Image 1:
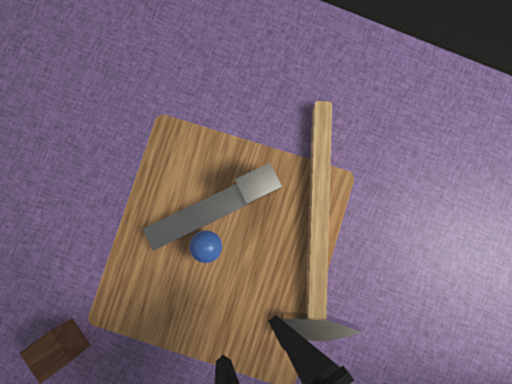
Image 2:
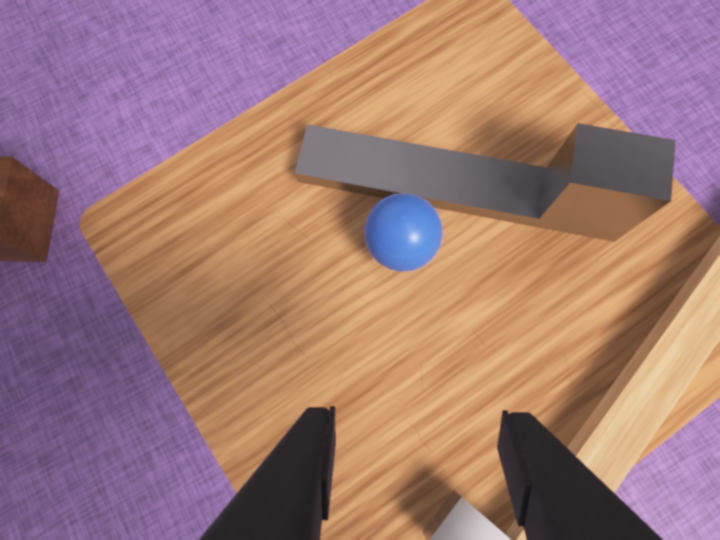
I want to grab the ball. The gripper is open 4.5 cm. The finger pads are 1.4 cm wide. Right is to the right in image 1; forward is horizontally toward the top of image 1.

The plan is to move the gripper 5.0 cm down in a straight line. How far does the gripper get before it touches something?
All the way
